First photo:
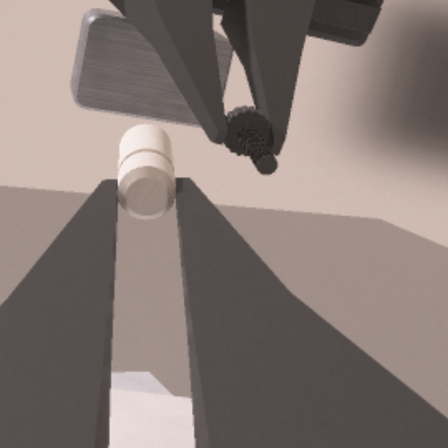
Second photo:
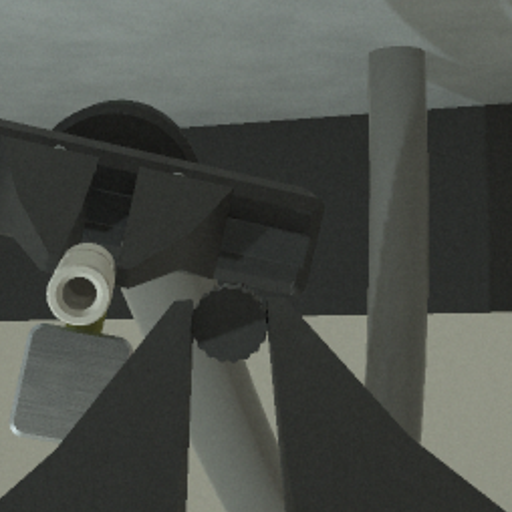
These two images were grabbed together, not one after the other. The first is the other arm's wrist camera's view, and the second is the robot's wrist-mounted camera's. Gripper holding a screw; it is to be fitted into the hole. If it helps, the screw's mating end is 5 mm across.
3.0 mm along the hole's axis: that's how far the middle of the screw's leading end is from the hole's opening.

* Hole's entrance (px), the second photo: (79, 294)
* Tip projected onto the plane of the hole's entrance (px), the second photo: (236, 292)
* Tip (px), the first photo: (267, 165)
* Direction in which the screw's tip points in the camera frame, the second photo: [0.02, -0.13, 0.99]
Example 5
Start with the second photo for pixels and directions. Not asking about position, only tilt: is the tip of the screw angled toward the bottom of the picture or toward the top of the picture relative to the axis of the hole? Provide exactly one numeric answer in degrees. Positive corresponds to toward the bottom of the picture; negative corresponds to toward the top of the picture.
0
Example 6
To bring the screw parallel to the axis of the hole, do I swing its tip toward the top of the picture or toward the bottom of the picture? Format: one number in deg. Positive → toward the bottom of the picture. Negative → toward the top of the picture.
0
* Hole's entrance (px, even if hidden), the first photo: (145, 147)
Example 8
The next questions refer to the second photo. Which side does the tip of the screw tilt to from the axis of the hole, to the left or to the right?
Right
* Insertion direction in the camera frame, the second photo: [-0.11, -0.13, 0.99]
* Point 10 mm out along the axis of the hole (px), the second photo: (74, 307)
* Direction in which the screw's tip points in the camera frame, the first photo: [0.18, 0.36, -0.91]
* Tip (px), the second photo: (237, 295)
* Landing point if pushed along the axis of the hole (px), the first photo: (269, 171)
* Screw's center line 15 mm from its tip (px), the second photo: (232, 315)
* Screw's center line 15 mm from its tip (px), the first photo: (250, 139)
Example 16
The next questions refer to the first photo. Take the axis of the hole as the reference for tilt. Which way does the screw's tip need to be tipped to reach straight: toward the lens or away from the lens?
Toward the lens, by 3°.
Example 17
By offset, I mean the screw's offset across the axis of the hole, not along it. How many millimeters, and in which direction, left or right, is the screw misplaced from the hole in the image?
25 mm, right
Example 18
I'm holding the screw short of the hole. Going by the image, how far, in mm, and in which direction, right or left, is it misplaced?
25 mm, right
